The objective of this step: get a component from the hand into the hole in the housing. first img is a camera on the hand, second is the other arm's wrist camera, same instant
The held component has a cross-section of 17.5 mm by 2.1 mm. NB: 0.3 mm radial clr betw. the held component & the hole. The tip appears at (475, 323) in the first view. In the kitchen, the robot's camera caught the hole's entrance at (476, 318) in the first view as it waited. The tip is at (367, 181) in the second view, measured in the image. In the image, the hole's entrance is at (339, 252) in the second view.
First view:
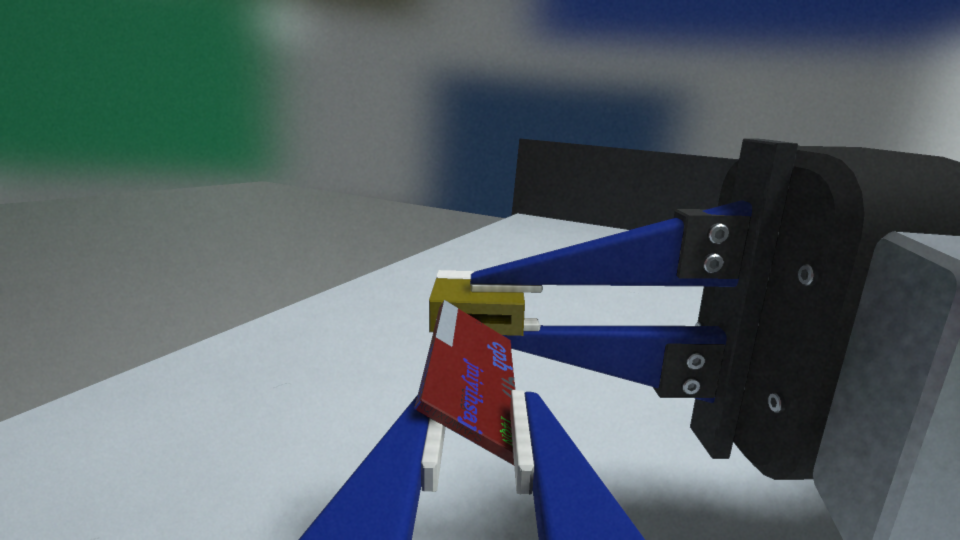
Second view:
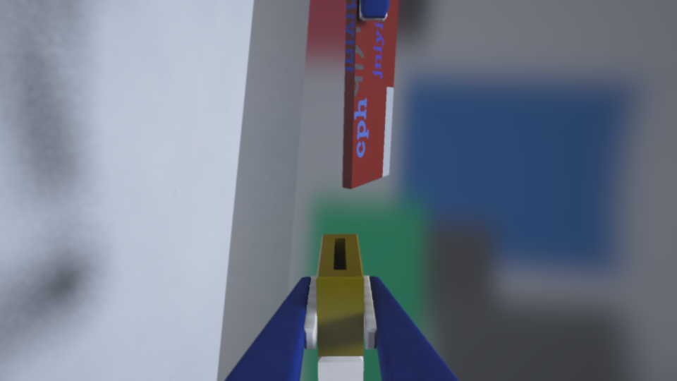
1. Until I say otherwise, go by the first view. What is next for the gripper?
Turn the component 32° anticlockwise, as seen from its rear end. Shift the component 6 mm away from the viewer. Then slide it straight in.

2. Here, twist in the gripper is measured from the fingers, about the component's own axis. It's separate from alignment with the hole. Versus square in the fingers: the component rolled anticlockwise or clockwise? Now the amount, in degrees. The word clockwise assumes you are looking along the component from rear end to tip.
32° clockwise

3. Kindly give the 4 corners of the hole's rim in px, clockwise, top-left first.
(441, 312), (511, 315), (511, 324), (441, 322)

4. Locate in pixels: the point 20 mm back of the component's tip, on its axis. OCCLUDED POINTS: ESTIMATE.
(472, 366)

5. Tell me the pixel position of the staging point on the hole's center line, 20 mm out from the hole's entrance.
(473, 355)

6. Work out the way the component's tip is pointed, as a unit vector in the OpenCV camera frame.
[0.01, -0.29, 0.96]

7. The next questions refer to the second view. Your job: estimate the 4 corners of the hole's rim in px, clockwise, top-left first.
(334, 238), (345, 237), (346, 269), (333, 269)

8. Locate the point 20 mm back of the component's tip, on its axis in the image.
(371, 83)

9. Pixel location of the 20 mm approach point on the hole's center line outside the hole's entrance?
(339, 163)

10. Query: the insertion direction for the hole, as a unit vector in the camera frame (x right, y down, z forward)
[0.01, 0.97, 0.22]

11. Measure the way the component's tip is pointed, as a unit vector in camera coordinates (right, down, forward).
[-0.02, 0.97, 0.24]

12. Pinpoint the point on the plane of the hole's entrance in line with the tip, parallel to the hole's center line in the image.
(366, 252)

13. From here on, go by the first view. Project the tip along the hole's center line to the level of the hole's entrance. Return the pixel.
(477, 296)

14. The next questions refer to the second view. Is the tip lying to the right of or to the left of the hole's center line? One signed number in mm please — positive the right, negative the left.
6
